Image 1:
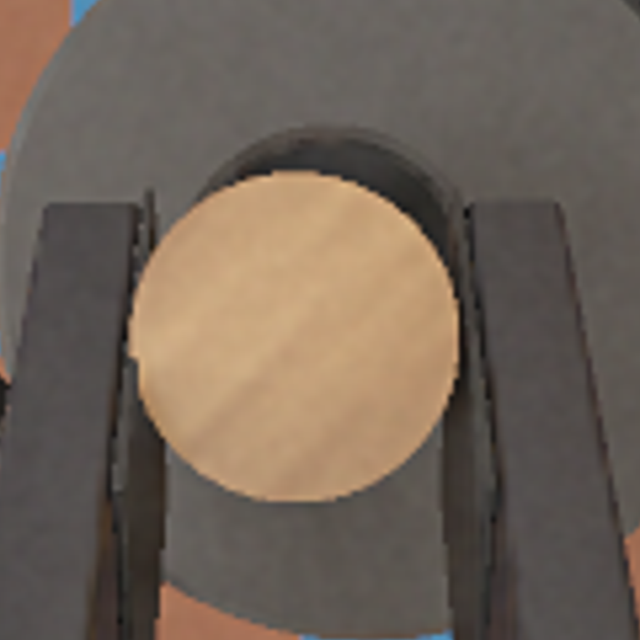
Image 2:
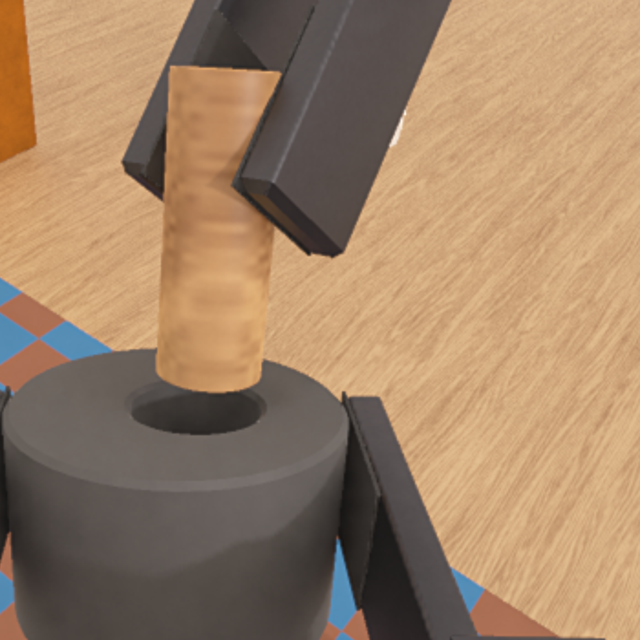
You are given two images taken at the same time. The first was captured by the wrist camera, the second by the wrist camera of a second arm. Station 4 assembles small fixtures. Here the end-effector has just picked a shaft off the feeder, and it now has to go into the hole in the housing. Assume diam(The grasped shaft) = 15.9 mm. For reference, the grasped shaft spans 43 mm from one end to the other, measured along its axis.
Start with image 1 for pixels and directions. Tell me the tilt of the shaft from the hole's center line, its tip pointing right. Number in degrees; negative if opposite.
2

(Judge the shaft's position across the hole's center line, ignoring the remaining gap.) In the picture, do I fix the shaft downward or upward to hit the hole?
Fix it upward in the picture.

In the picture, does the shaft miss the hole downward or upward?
It misses downward in the picture.

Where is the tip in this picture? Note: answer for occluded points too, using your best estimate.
(322, 313)

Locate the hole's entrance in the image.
(329, 282)

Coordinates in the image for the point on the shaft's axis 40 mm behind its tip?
(297, 335)

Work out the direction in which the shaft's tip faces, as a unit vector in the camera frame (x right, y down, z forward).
[0.01, 0.02, 1.00]

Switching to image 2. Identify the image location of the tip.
(208, 371)

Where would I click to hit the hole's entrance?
(195, 404)

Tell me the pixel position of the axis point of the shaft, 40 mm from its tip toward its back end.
(228, 93)

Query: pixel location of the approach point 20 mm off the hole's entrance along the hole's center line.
(198, 276)

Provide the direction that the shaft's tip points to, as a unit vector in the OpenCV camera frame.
[-0.05, 0.93, 0.37]

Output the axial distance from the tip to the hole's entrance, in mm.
5 mm

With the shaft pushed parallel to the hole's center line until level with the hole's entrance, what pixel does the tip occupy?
(207, 401)

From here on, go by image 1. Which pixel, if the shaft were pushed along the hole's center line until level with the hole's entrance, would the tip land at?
(322, 312)
